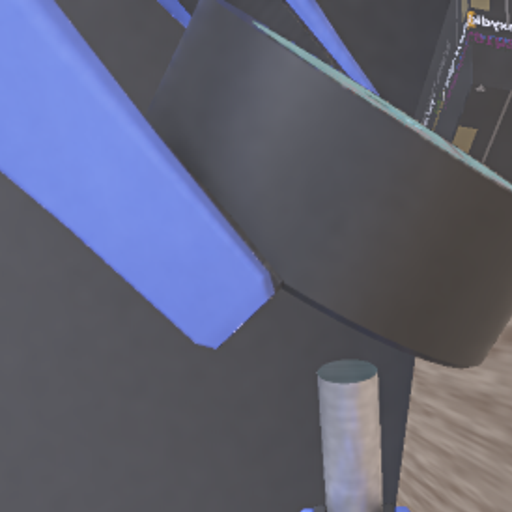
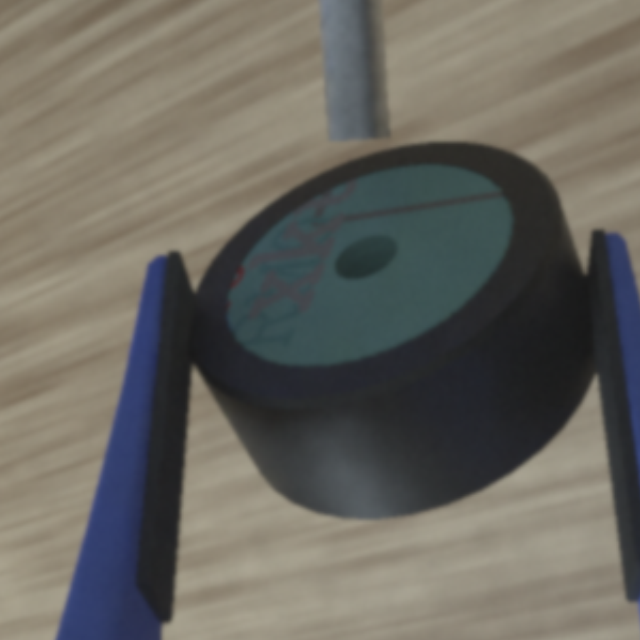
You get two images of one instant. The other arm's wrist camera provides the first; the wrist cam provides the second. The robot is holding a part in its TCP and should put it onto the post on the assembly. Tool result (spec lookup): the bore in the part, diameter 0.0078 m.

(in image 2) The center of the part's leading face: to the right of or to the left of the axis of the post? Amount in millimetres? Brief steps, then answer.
Leading end at x=365, y=256, post at x=358, y=139
Gap along the axis ≈ 13.3 mm
Pushed straight on, it lands at x=359, y=140
Its miss has a component of 0.2 px to the right
Scale that way ≈ 8.68 px/mm
Offset = 0.2 / 8.68 = 0.0 mm
Answer: 0.0 mm
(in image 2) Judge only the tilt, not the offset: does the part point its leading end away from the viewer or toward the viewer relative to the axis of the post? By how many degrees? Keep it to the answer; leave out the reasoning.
toward, 29°
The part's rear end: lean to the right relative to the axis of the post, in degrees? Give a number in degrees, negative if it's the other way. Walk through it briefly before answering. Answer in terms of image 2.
Leading end at x=365, y=256
10 mm back along its center line: x=395, y=320
If it were straight, that would be at x=371, y=342
The difference has a component of 26.0 px to the right
At about 8.46 px/mm, that's 26.0 / 8.46 = 3.1 mm
Its rear end leans asin(3.1 / 10) = 18° that way, so its leading end points to the left
Answer: 18
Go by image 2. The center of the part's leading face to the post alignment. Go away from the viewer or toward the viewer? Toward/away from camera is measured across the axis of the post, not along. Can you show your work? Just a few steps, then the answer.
Image 2: leading end at x=365, y=256, post at x=358, y=139
Image 1: leading end at x=311, y=260, post at x=347, y=371
Let g be the gap along the axis, d the offset away from image 2's camera, and s the offset to the right in image 2
s ≈ 0.0 mm
In image 2 it looks 13.4 mm out along the axis: 1.0 g - 0.02 d = 13.4
In image 1 it looks -3.5 mm across the axis (right is positive): 0.92 d + 0.4 s = -3.5
Solving: g = 13.3 mm, d = -3.8 mm
Answer: away
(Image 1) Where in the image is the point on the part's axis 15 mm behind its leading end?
x=376, y=143
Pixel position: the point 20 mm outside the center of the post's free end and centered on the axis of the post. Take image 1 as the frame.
x=338, y=204
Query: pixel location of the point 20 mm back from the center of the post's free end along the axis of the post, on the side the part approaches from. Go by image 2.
x=368, y=308
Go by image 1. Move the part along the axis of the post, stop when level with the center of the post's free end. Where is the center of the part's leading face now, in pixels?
x=318, y=367
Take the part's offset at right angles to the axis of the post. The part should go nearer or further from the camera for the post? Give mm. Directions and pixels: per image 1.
Nearer, 1.6 mm.
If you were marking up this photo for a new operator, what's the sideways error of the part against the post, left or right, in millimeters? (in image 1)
Left, 3.4 mm
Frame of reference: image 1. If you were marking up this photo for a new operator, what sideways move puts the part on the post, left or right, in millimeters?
Right, 3.4 mm
